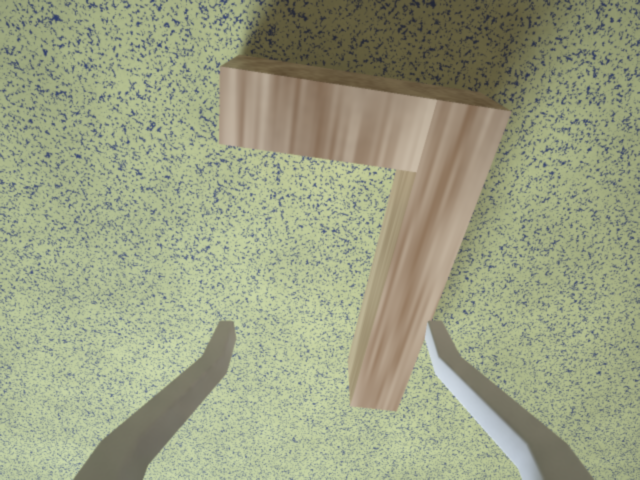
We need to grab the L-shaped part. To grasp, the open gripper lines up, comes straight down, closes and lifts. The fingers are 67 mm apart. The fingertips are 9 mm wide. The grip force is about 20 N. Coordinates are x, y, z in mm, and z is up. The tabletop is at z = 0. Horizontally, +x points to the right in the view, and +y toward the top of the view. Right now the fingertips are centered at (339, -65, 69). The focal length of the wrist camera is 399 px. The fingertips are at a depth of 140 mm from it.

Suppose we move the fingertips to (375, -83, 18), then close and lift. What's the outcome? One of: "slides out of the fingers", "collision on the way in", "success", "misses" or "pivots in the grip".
success

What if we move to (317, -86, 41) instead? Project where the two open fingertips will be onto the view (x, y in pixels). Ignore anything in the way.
(203, 320) and (355, 319)

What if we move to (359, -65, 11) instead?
(301, 244) and (442, 244)
